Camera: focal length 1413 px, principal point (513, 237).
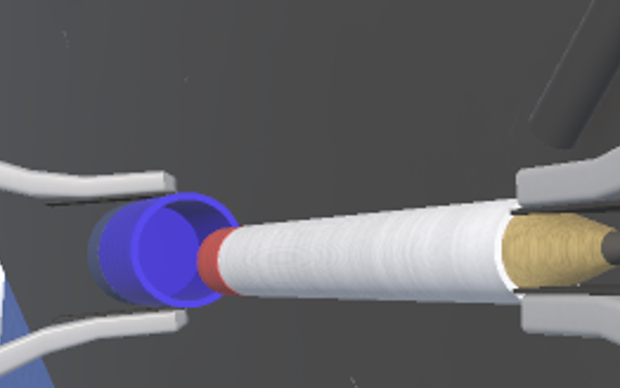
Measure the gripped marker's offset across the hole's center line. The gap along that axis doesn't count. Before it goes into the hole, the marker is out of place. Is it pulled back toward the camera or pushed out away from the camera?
Pushed out

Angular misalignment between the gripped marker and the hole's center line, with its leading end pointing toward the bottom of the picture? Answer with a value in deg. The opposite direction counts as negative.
-0.1

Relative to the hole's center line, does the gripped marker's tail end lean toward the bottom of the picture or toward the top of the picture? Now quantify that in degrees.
0.1 degrees down

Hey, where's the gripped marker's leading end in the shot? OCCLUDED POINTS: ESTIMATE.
(228, 261)

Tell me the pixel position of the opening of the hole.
(188, 250)

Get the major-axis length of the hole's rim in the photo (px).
101

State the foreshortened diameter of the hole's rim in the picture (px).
99

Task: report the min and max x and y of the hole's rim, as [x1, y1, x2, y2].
[138, 199, 237, 300]

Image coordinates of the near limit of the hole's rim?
(138, 252)

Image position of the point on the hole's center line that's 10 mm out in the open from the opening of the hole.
(203, 249)

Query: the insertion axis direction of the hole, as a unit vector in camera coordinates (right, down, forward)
[-0.49, 0.03, 0.87]

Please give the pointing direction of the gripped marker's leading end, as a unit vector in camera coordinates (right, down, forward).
[-0.49, 0.03, 0.87]

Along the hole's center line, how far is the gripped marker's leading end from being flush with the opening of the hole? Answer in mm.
18.8 mm

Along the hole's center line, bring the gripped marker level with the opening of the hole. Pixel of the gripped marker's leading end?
(200, 262)
